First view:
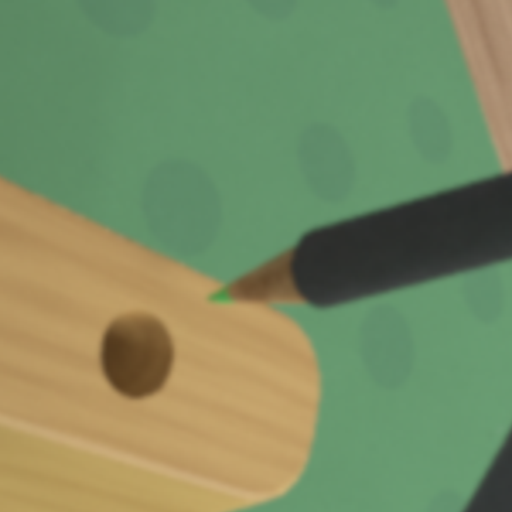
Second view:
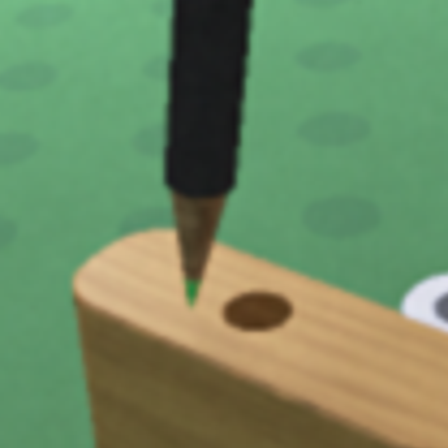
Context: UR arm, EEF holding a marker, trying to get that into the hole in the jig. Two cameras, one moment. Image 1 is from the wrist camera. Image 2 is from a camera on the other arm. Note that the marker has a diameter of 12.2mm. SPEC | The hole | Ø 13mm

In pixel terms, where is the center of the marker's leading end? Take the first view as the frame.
(210, 298)
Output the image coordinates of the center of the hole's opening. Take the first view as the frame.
(138, 353)
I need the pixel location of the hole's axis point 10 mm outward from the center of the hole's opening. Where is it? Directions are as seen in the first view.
(192, 334)
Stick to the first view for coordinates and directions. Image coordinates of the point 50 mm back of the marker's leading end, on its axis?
(464, 228)
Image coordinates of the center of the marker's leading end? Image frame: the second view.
(190, 305)
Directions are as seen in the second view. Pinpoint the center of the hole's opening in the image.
(257, 311)
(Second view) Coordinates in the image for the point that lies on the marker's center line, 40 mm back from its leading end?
(207, 80)
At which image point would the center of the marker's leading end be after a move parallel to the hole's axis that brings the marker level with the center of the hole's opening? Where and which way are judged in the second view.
(192, 324)
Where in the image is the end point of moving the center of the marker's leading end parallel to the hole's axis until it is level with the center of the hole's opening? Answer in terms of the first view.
(189, 306)
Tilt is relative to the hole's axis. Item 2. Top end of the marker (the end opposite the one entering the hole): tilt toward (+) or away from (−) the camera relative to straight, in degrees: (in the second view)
-3°
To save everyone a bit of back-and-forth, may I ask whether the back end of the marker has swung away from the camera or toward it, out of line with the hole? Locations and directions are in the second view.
Away
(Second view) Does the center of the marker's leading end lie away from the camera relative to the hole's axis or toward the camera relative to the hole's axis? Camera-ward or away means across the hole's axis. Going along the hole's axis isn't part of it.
toward
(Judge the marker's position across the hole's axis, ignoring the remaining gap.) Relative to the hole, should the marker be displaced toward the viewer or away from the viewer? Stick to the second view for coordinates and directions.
Away from the viewer
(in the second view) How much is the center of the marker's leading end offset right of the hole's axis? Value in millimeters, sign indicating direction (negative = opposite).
-12
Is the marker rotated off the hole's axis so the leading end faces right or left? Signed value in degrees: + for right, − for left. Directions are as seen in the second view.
-7
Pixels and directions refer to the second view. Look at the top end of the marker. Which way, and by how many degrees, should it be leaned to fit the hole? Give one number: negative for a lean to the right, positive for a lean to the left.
+7°
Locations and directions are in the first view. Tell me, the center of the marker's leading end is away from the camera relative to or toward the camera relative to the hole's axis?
away
